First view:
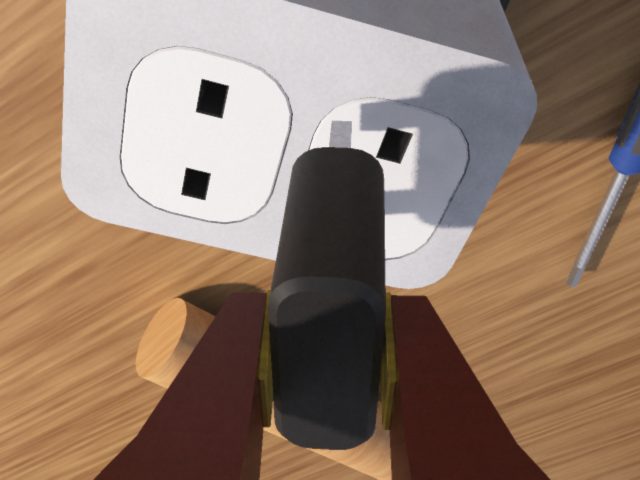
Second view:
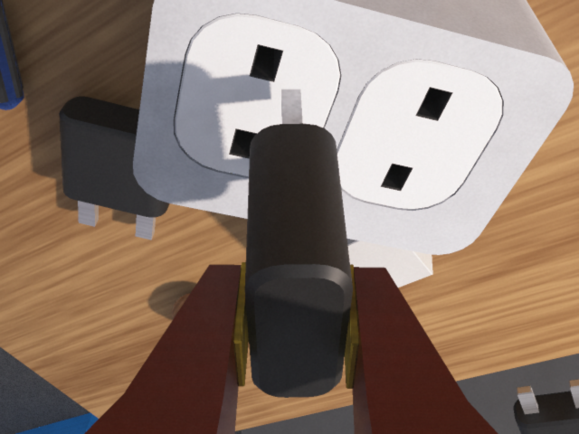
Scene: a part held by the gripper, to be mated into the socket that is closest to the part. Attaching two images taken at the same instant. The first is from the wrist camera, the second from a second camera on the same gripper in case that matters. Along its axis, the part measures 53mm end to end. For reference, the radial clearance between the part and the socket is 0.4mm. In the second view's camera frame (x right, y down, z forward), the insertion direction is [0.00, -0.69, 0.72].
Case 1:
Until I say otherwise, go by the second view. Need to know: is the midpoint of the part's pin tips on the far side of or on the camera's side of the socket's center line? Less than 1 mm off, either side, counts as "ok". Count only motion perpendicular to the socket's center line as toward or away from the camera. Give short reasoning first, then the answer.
The second view: tip at (290, 141), socket at (254, 106)
The first view: tip at (340, 180), socket at (377, 186)
Let g be the gap along the axis, d the offset away from the second view's camera, and s the offset to the right in the second view
s ≈ 8.4 mm
In the second view it looks 7.0 mm out along the axis: 0.56 g + 0.83 d - 0.04 s = 7.0
In the first view it looks -1.7 mm out along the axis: 0.6 g - 0.79 d - 0.11 s = -1.7
Solving: g = 5.5 mm, d = 5.1 mm
So: far side

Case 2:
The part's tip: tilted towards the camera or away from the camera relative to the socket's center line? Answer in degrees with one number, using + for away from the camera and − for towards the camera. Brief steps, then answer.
If it were straight, the part would be seen about 37° from end-on
It's seen about 39° from end-on
Its tail end leans 39 - 37 = 2° away from the camera, so its tip points towards the camera
So: -2

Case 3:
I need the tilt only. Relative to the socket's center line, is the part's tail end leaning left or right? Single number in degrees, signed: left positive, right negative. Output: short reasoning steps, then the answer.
Tip at (290, 141)
50 mm back along its center line: (297, 331)
If it were straight, that would be at (289, 325)
The difference has a component of 8.5 px right
At about 6.03 px/mm, that's 8.5 / 6.03 = 1.4 mm
Its tail end leans asin(1.4 / 50) = 2° that way, so its tip points left
So: -2

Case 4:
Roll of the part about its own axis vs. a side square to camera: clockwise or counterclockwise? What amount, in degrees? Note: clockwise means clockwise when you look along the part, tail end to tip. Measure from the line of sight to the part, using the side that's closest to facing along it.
2 degrees clockwise

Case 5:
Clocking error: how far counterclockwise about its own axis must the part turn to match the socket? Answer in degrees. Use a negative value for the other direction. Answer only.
-15
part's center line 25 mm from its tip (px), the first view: (334, 258)
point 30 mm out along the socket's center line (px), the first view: (381, 283)
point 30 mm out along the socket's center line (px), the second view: (247, 196)
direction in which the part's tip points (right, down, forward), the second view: [-0.02, -0.72, 0.69]
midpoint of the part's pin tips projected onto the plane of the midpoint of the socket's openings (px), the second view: (290, 126)
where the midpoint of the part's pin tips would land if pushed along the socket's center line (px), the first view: (340, 164)

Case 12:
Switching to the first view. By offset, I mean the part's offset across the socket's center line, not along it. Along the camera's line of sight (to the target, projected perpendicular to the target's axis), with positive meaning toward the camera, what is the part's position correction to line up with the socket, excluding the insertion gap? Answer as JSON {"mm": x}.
{"mm": -5.9}

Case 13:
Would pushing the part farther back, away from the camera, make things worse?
No
